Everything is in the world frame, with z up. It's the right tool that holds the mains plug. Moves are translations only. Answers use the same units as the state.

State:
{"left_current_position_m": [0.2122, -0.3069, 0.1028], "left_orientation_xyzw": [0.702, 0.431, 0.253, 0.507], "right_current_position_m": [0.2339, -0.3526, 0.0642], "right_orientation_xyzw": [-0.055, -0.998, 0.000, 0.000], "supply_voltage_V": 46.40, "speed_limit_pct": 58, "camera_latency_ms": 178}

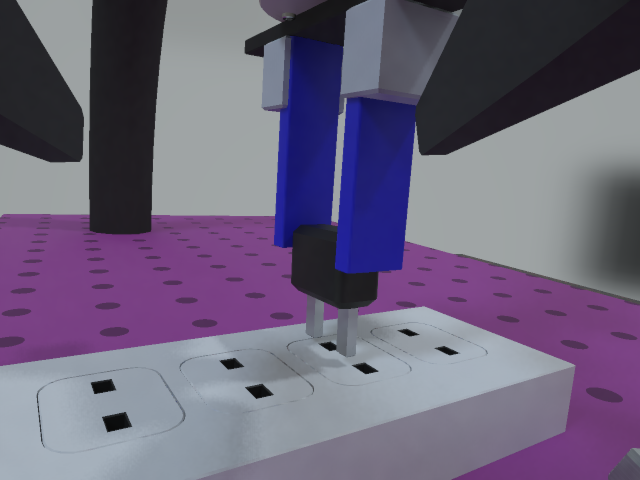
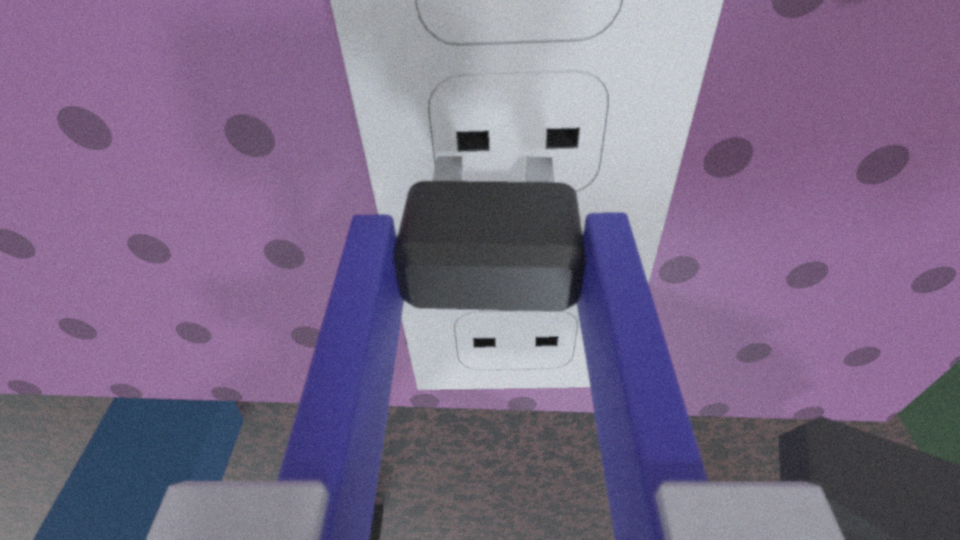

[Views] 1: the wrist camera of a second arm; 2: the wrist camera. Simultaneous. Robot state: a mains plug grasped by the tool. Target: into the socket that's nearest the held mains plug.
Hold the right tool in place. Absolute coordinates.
[0.2339, -0.3526, 0.0642]
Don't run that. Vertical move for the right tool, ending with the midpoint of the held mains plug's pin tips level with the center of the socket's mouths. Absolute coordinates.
[0.2339, -0.3526, 0.0611]
